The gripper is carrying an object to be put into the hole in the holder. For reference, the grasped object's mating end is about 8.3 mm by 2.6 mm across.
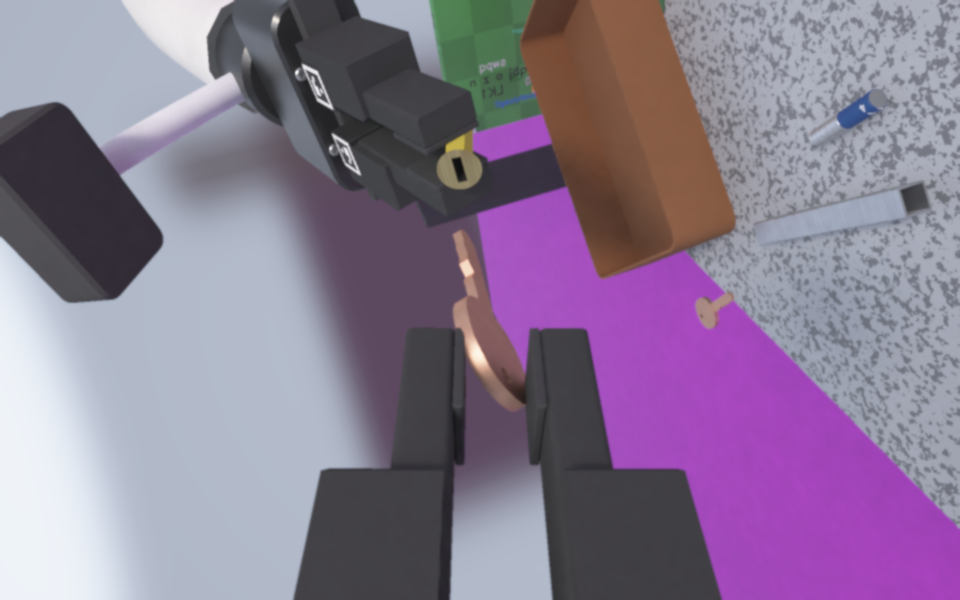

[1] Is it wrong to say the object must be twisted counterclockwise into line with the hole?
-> Yes
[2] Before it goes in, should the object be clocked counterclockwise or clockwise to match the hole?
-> clockwise
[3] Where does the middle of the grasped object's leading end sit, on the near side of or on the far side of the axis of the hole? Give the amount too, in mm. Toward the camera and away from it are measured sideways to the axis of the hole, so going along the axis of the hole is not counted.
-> 6.2 mm to the far side
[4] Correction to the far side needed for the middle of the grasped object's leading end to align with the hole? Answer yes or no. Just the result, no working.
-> no
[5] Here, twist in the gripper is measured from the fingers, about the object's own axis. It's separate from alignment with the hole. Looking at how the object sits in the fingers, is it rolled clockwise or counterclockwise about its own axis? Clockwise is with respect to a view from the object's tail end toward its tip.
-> counterclockwise
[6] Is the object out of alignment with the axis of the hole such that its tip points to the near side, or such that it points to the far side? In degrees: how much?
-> 1° to the far side
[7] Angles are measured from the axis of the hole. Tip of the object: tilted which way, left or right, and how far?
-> 10° to the left
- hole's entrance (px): [459, 169]
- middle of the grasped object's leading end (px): [462, 234]
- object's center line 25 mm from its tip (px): [476, 290]
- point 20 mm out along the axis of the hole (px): [458, 205]
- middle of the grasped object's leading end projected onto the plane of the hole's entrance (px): [463, 186]
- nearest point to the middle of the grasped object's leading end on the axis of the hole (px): [457, 216]
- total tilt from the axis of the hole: 10°
